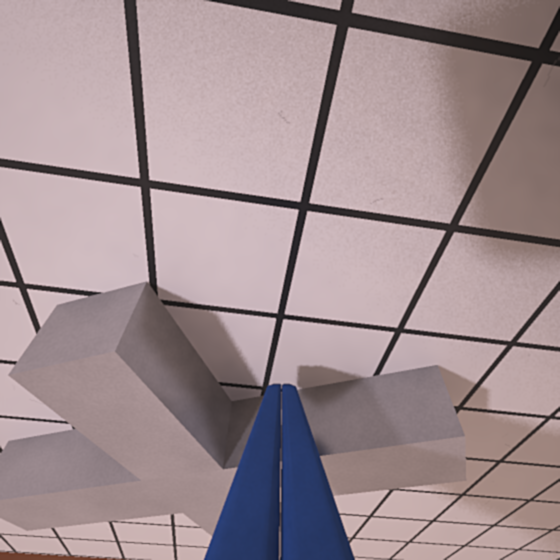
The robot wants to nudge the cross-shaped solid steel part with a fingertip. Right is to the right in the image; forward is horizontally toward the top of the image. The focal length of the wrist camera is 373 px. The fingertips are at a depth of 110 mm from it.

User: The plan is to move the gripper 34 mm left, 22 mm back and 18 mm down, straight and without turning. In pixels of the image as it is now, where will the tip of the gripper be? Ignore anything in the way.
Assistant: (189, 383)

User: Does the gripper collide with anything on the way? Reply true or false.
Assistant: true
